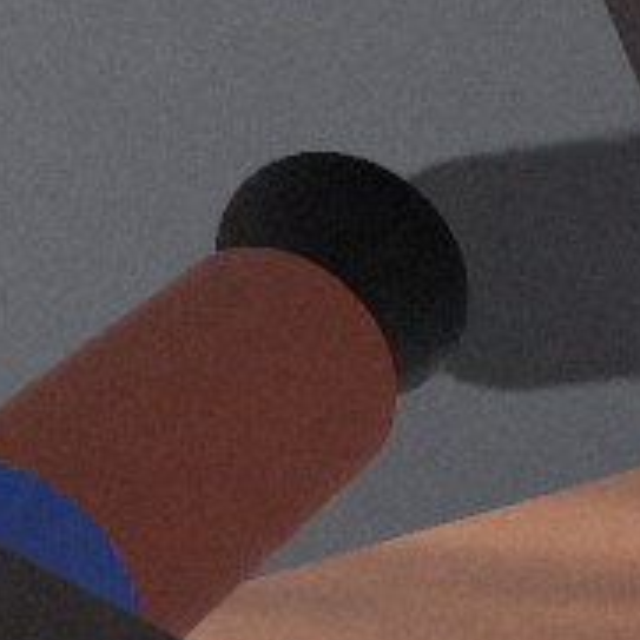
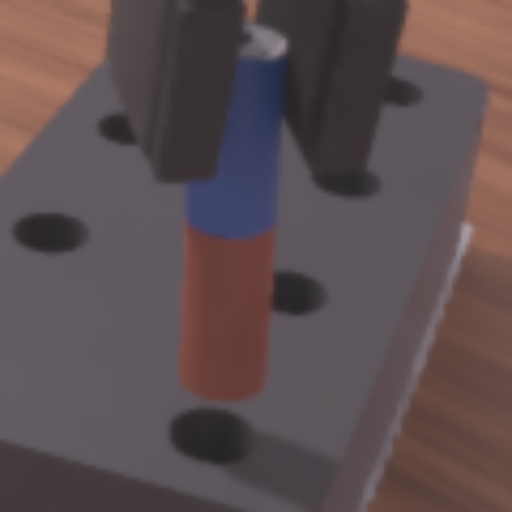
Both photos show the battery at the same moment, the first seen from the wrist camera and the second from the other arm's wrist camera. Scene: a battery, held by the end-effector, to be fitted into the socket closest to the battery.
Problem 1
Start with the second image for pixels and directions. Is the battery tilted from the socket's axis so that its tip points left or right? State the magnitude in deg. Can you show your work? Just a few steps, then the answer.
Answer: Tip at [222, 380]
30 mm back along its center line: [233, 155]
If it were straight, that would be at [248, 164]
The difference has a component of 16.4 px left
At about 9.02 px/mm, that's 16.4 / 9.02 = 1.8 mm
Its back end leans asin(1.8 / 30) = 3° that way, so its tip points right
Answer: Right, 3 deg
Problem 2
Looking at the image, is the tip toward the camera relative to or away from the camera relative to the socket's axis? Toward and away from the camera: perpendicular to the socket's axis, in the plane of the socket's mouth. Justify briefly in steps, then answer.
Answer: The second image: tip at [222, 380], socket at [212, 435]
The first image: tip at [280, 366], socket at [341, 278]
Let g be the gap along the axis, d the offset away from the second image's camera, and s the offset to the right in the second image
s ≈ 0.3 mm
In the second image it looks 6.7 mm out along the axis: 0.79 g + 0.61 d = 6.7
In the first image it looks 0.7 mm across the axis (right is positive): -0.98 d + 0.21 s = 0.7
Solving: g = 9.0 mm, d = -0.6 mm
Answer: Toward
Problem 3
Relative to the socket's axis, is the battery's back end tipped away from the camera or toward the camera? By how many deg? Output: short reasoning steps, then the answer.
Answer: If it were straight, the battery would be seen about 54° from end-on
It's seen about 57° from end-on
Its back end leans 57 - 54 = 3° away from the camera, so its tip points toward the camera
Answer: Away, 3 deg
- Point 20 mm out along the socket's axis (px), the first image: [161, 467]
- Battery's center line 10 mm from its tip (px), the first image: [165, 461]
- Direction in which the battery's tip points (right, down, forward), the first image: [0.23, -0.47, 0.85]
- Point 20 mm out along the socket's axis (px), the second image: [229, 302]
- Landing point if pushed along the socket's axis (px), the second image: [214, 438]
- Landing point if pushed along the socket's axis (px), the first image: [354, 287]
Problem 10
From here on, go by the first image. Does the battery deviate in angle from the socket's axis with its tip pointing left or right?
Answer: Right
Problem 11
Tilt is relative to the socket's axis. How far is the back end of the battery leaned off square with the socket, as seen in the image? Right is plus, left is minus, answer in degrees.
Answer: -5°
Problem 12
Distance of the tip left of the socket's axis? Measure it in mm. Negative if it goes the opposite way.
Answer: -0.6
